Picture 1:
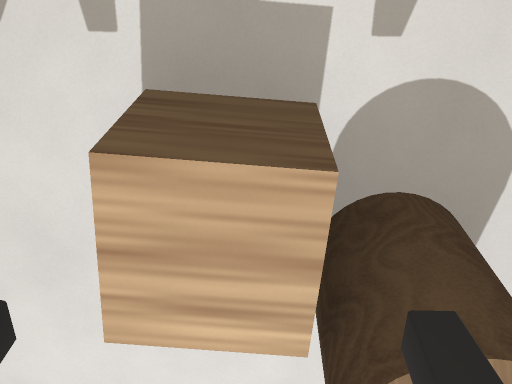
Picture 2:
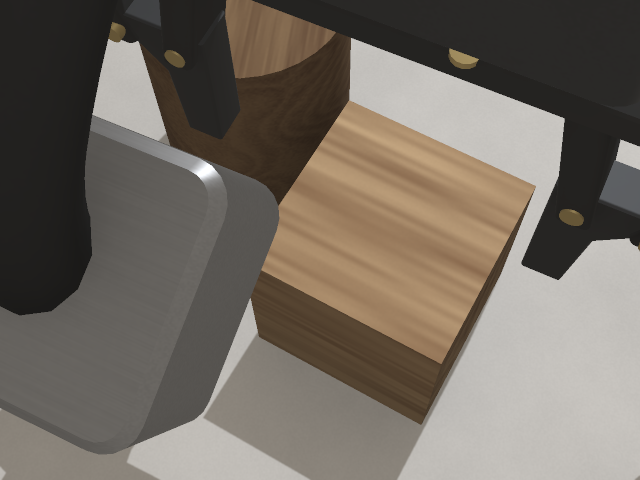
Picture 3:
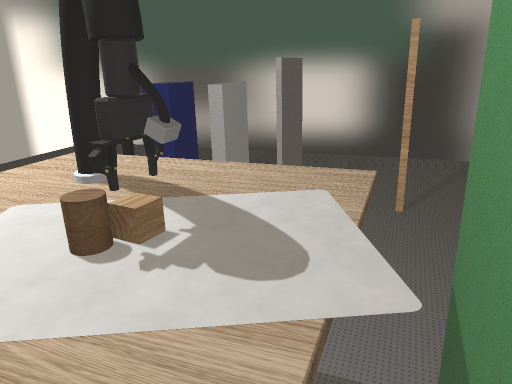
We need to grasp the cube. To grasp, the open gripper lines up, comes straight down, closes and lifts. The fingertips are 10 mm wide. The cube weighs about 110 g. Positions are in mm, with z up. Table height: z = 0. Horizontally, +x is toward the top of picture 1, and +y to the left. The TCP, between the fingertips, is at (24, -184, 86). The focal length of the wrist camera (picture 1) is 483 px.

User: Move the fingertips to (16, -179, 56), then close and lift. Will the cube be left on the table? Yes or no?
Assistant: Yes
